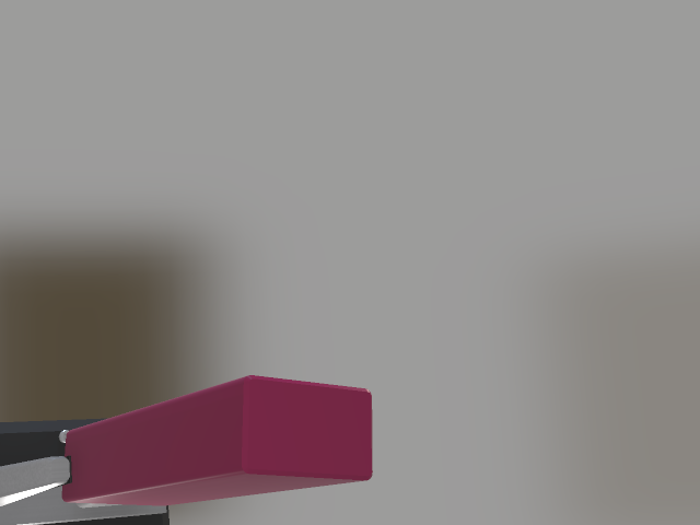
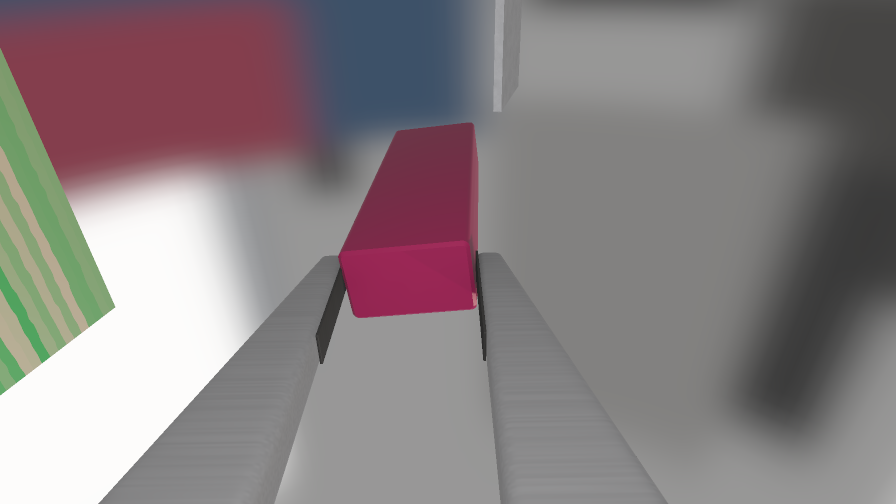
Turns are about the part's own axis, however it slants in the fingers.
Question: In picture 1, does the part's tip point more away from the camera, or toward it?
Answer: toward
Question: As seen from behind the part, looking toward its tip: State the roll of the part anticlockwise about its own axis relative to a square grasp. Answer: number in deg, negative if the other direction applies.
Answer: 6
